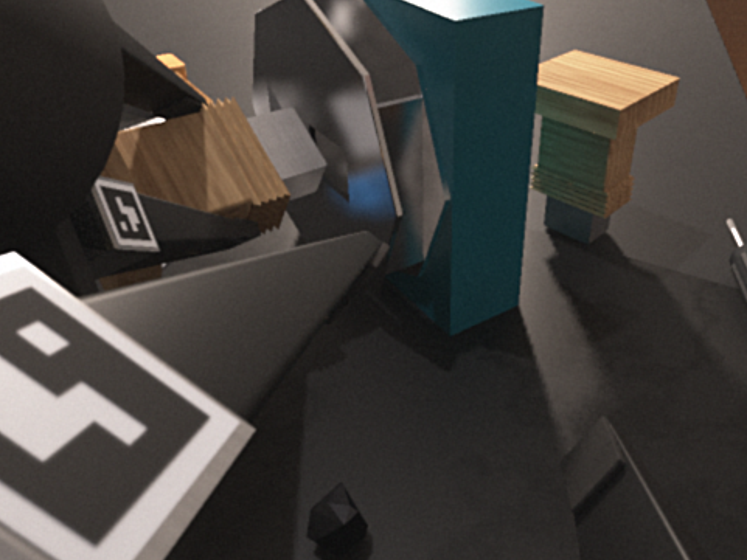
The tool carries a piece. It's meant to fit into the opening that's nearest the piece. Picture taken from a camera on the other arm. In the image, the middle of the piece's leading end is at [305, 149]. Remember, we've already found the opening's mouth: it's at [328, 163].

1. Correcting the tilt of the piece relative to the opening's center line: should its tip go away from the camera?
No
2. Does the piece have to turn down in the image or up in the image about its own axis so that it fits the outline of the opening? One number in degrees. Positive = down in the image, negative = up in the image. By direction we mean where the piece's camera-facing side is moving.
-34
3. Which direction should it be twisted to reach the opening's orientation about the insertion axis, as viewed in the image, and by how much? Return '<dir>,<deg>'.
counterclockwise,34
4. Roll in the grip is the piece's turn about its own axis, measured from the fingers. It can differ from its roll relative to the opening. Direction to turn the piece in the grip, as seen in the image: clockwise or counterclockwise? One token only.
clockwise
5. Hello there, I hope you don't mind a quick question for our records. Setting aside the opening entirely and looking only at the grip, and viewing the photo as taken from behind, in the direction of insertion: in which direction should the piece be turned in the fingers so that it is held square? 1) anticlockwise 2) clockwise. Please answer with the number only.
2
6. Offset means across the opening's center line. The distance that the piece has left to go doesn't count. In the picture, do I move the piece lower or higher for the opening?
Move it lower in the picture.
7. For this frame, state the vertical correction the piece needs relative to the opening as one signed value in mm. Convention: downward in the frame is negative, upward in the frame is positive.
-7.4 mm
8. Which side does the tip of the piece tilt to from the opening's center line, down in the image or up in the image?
Up
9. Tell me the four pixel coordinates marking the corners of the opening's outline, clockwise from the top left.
[308, 124], [345, 151], [349, 203], [313, 173]
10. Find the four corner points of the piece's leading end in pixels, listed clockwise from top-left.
[293, 108], [327, 164], [317, 188], [285, 135]
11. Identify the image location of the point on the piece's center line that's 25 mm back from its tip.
[245, 167]
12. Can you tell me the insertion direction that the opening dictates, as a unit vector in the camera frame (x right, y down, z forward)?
[0.79, -0.31, 0.53]
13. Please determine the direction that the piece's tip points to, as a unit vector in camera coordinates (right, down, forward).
[0.75, -0.34, 0.56]
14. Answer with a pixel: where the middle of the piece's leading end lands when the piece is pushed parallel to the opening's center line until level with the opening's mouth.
[322, 145]
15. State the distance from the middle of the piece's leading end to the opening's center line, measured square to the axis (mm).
7.6 mm
